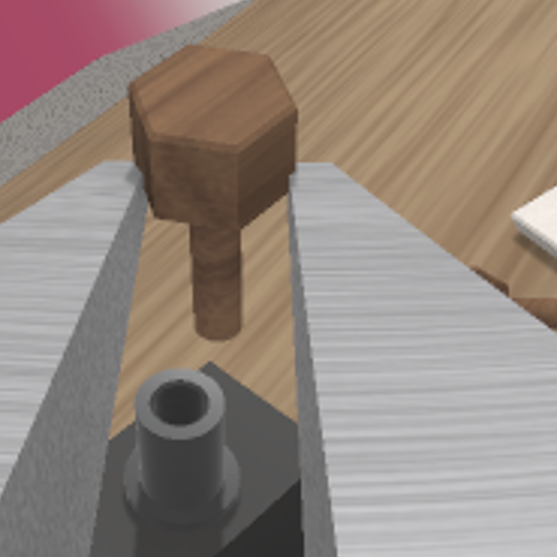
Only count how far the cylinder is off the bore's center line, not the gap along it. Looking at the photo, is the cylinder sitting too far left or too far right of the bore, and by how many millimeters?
Too far right, 4.3 mm
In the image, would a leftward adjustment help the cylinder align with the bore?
Yes
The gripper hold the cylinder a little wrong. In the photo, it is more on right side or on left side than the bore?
Right side
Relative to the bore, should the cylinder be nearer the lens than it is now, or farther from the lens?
Farther
